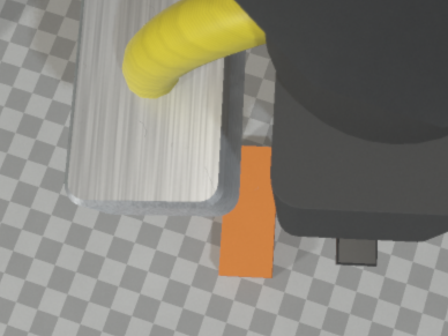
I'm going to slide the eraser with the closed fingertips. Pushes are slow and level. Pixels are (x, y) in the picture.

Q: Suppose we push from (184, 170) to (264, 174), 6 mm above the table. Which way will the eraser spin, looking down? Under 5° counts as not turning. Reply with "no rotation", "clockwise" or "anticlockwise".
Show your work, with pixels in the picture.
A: In the picture, it goes mostly right.
The center of mass is at (249, 211).
The push's line passes above the center of mass.
Pushing right, above the center of mass, turns it clockwise.
Answer: clockwise
